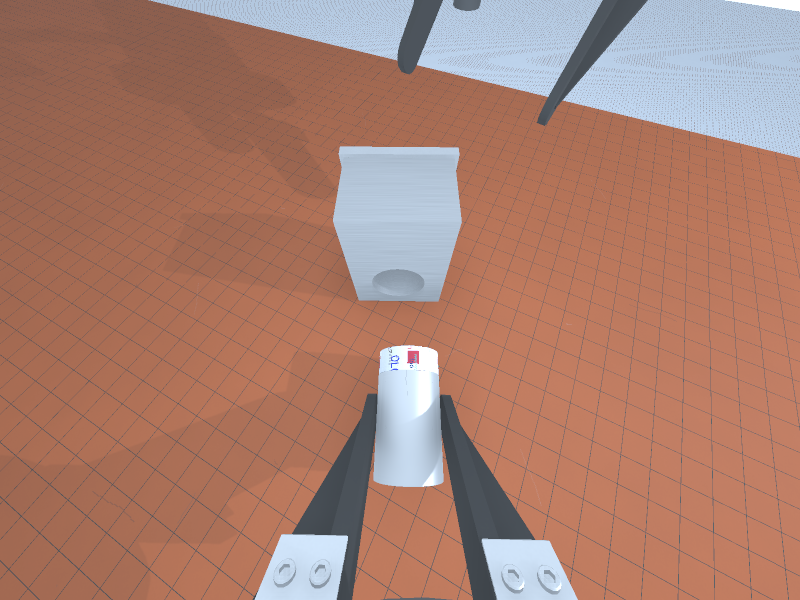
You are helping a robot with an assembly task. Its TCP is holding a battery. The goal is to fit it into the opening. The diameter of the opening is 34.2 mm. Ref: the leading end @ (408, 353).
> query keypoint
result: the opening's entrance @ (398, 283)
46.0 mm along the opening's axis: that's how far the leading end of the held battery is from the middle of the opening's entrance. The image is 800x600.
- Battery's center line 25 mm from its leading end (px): (408, 399)
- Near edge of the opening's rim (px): (397, 269)
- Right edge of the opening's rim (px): (424, 284)
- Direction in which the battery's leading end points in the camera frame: [0.02, -0.90, 0.43]
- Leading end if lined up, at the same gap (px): (396, 353)
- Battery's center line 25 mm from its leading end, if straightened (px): (408, 399)
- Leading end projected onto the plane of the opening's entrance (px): (408, 283)
